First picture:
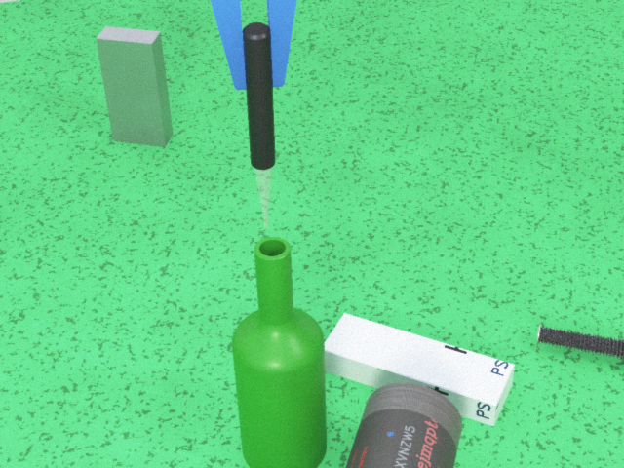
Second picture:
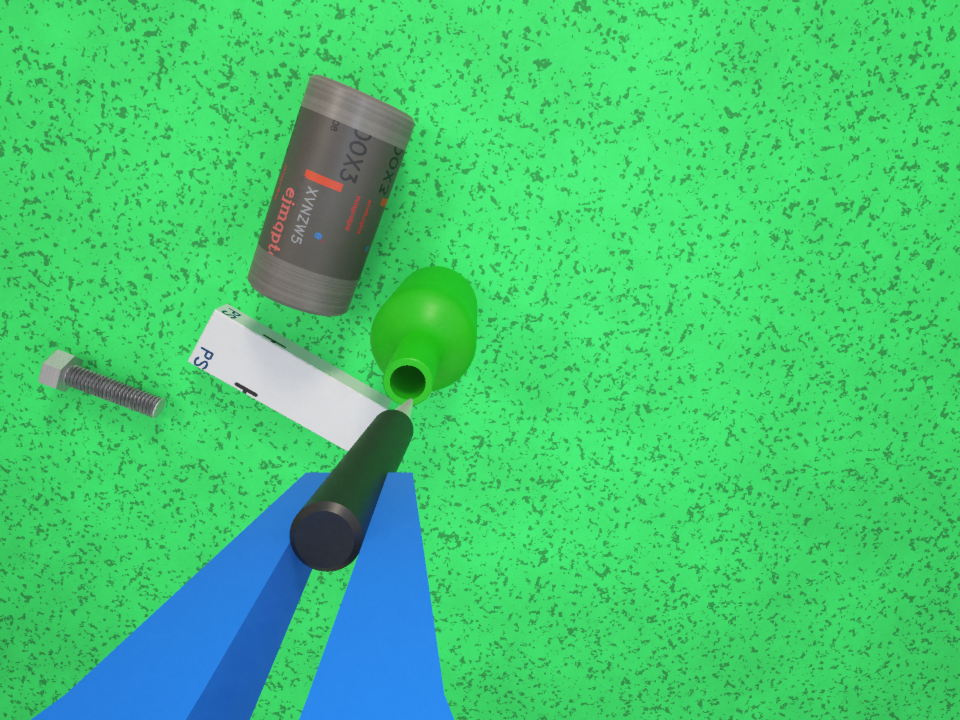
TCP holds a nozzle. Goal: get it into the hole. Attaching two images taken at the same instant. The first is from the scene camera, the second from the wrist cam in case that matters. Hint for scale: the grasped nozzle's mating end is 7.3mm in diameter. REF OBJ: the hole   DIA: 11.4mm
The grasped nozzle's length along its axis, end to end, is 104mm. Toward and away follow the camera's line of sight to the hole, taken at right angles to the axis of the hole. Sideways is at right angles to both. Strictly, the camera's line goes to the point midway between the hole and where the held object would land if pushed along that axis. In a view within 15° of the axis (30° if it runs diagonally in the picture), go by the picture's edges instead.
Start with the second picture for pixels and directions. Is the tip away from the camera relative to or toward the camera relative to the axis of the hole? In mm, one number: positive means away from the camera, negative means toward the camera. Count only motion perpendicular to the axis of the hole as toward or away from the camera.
2
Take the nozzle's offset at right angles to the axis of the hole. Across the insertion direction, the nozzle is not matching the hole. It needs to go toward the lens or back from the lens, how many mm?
Toward the lens, 2 mm.
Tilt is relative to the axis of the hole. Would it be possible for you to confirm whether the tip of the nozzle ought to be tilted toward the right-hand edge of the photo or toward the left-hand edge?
It ought to be tilted toward the left-hand edge.
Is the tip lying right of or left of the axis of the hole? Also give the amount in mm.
Right, 3 mm
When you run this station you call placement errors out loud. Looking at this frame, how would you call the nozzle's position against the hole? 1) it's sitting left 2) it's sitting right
2
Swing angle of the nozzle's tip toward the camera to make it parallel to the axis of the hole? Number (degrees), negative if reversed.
7.9
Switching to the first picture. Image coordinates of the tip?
(266, 227)
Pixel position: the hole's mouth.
(272, 247)
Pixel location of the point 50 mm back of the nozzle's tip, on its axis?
(262, 140)
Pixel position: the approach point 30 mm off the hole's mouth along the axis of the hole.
(269, 192)
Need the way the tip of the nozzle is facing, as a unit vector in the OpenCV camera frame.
[0.01, 0.69, 0.73]
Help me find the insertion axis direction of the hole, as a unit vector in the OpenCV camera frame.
[0.03, 0.79, 0.62]
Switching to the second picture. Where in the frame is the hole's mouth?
(407, 382)
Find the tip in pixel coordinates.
(410, 400)
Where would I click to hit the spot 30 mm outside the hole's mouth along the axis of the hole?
(395, 415)
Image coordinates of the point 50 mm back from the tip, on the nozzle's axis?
(385, 441)
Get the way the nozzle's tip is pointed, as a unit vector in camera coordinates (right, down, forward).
[0.00, -0.12, 0.99]
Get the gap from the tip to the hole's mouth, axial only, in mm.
9 mm
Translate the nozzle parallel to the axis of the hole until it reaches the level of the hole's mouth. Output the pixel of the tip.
(414, 391)
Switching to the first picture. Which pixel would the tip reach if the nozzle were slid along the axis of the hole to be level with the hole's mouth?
(267, 244)
